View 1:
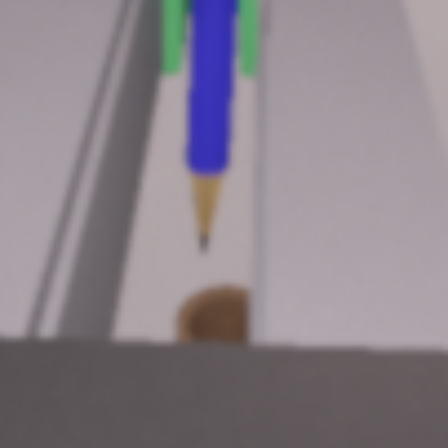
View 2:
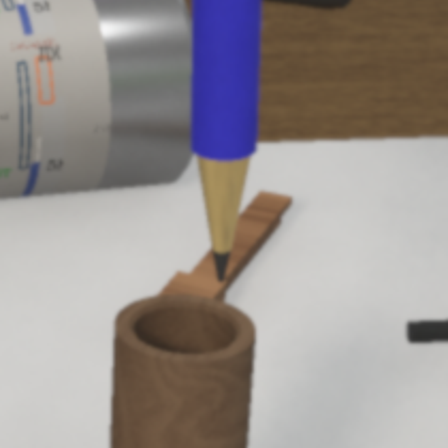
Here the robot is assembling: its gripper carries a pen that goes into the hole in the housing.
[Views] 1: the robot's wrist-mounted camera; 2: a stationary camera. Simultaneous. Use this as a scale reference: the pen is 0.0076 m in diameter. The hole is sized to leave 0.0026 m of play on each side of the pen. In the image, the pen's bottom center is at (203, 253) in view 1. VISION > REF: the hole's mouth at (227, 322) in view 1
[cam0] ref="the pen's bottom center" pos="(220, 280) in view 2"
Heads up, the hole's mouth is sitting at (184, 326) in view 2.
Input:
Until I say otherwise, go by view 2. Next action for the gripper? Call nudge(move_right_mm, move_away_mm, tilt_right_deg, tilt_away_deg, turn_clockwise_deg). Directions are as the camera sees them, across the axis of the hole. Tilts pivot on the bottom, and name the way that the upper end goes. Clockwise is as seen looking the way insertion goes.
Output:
nudge(-4.0, 5.1, 2, 0, 0)
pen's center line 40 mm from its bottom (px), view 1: (213, 37)
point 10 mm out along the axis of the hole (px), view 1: (227, 271)
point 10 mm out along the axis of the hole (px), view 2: (188, 255)
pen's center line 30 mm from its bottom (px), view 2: (225, 47)
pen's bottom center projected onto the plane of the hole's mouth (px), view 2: (216, 349)
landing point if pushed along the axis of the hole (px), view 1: (203, 300)
